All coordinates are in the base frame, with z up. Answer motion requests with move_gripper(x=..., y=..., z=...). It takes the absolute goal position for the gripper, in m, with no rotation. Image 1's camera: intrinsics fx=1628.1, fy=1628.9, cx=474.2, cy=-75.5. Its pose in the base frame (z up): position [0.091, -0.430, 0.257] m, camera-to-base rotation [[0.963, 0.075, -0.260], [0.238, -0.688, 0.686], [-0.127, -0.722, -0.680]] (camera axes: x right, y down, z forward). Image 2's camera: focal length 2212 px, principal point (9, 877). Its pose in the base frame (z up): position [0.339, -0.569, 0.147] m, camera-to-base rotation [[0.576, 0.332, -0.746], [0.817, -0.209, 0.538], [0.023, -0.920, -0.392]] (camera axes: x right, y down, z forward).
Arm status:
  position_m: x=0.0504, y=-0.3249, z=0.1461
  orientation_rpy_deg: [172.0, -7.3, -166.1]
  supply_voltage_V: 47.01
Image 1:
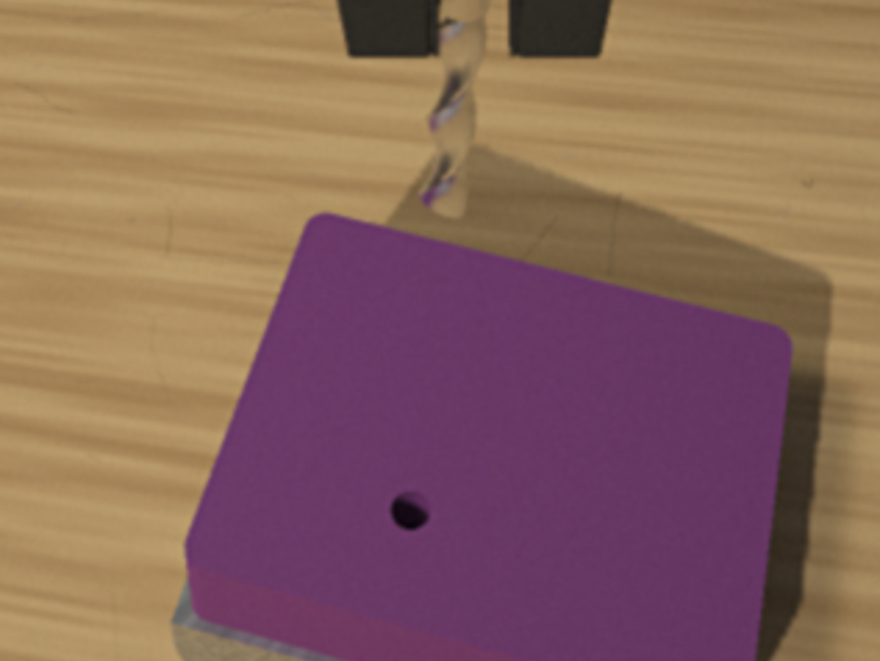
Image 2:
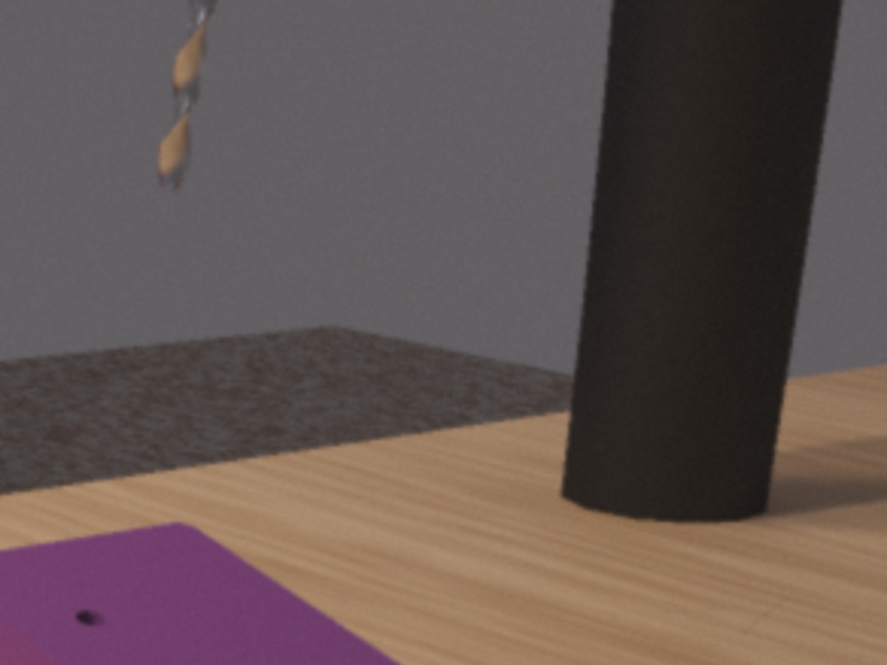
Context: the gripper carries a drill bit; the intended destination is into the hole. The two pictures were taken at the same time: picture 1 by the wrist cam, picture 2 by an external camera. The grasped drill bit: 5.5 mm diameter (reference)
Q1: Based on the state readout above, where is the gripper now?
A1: x=0.0504, y=-0.3249, z=0.1461
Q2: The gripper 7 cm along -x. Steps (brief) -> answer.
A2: Now at x=0.0504, y=-0.3249, z=0.1461
Move by x=-0.0700, y=0.0000, z=0.0000
x: 0.0504 - 0.0700 = -0.0196
y: -0.3249 + 0.0000 = -0.3249
z: 0.1461 + 0.0000 = 0.1461
Answer: move_gripper(x=-0.0196, y=-0.3249, z=0.1461)
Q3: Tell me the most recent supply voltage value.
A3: 47.01 V
